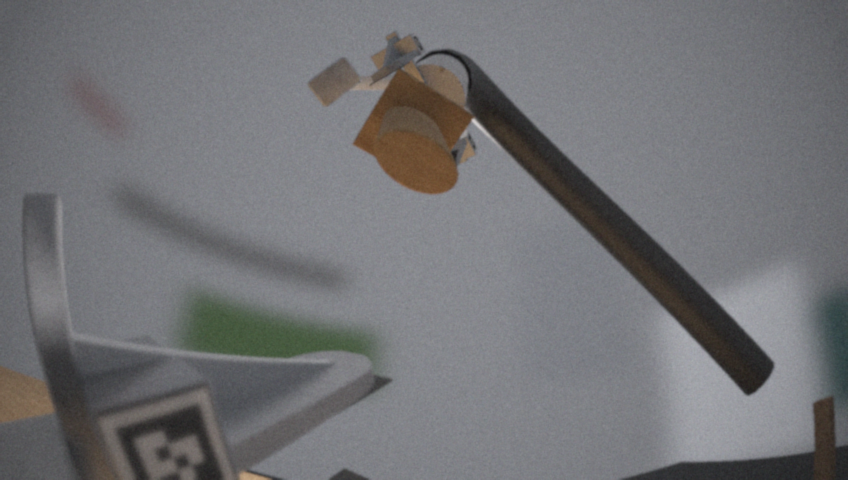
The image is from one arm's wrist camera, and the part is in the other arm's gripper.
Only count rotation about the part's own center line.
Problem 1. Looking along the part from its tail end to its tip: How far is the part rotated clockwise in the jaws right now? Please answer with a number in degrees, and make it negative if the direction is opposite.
28

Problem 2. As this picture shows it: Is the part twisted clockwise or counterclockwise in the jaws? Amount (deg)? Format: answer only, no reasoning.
counterclockwise, 28°
